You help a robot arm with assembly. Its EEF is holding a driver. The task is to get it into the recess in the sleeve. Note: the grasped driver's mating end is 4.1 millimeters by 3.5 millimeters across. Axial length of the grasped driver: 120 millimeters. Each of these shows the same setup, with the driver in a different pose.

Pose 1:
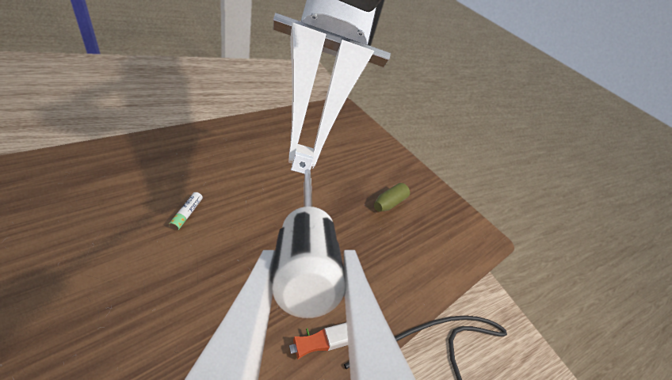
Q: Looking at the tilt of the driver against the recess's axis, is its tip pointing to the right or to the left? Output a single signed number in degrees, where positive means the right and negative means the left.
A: -1

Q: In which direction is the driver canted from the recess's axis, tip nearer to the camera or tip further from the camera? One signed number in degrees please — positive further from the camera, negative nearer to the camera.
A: 6
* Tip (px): [307, 171]

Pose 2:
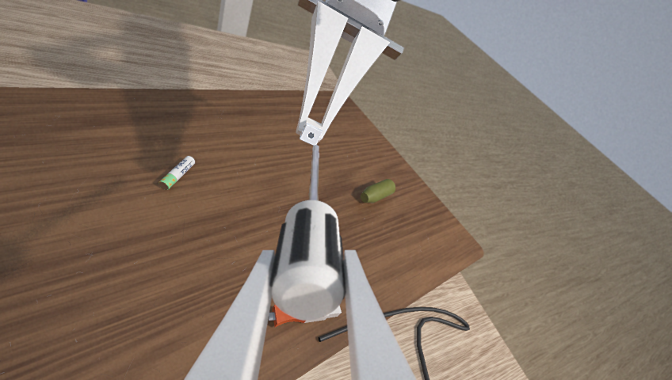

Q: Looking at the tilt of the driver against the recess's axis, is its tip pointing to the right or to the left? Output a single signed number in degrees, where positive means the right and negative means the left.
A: 2

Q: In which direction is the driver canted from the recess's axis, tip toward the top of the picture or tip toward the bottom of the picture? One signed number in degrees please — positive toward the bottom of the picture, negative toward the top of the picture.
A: -3
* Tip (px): [316, 147]

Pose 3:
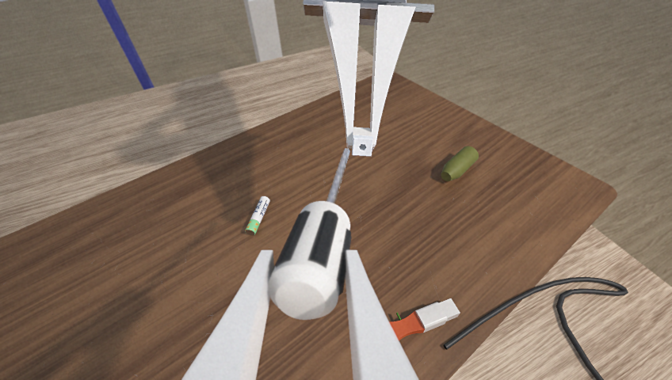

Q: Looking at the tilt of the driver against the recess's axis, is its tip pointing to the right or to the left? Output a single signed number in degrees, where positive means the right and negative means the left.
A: 6

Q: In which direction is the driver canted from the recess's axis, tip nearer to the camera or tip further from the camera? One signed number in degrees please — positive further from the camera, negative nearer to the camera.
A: 1
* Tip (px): [346, 150]

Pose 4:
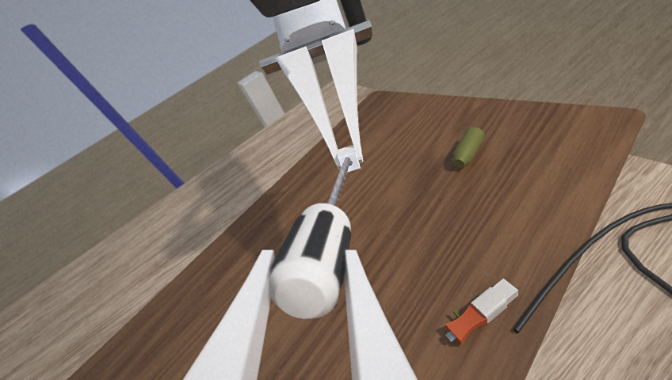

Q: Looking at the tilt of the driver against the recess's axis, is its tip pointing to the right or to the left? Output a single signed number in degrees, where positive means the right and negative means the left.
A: 8

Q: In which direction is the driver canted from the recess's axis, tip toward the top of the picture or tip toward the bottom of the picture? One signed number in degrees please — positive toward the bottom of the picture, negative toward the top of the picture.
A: -3
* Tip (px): [347, 159]
